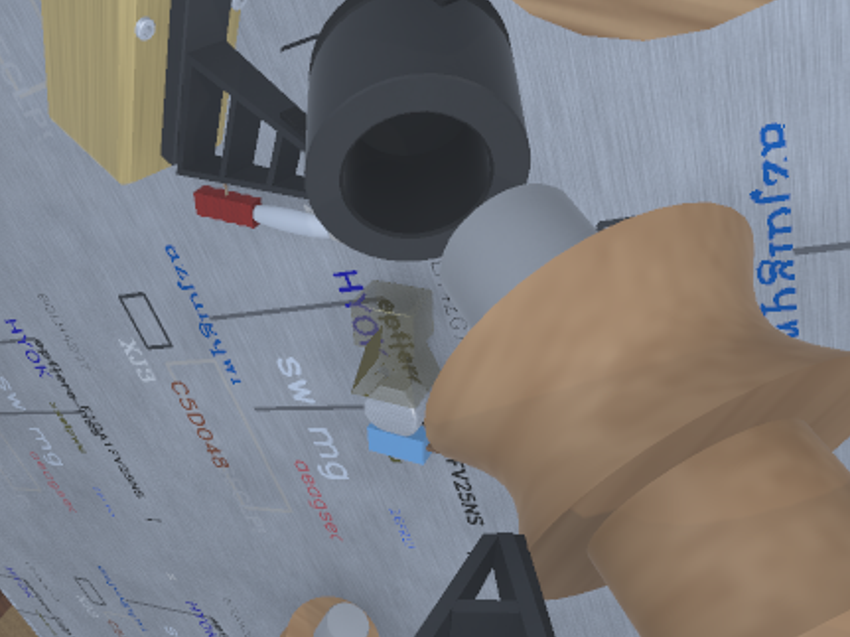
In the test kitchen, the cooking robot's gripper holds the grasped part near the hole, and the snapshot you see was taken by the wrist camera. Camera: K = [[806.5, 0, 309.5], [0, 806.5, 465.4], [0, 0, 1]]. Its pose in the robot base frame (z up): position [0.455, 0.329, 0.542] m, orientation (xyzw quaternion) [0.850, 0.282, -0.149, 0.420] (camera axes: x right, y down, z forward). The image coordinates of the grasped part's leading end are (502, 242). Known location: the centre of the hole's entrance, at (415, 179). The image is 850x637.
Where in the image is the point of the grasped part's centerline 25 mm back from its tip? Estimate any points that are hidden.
(586, 353)
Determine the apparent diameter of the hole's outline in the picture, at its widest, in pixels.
148
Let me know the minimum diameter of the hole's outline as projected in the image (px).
119
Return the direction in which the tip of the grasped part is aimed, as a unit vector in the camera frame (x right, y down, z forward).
[-0.38, -0.79, 0.49]
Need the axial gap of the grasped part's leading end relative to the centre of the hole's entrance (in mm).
24
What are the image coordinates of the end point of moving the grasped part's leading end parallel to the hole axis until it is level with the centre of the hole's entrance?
(489, 150)
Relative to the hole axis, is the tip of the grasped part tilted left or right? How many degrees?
23.0° left
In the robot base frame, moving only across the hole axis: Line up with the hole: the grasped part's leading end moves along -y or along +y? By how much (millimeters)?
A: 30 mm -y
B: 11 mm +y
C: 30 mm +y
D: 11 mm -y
D
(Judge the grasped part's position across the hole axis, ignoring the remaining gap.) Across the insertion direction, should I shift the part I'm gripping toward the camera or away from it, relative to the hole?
I should shift it away from the camera.
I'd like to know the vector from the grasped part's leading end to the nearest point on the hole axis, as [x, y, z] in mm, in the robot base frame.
[-8.0, -10.6, 4.6]
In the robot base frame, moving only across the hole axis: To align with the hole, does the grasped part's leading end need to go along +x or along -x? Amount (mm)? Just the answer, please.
8 mm -x
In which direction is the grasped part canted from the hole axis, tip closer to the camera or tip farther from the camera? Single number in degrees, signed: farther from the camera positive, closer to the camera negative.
-6.0
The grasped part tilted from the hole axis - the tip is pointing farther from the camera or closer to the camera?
closer
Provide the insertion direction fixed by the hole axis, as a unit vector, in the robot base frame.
[-0.50, 0.00, -0.87]
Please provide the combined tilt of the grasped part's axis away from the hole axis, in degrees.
23.7
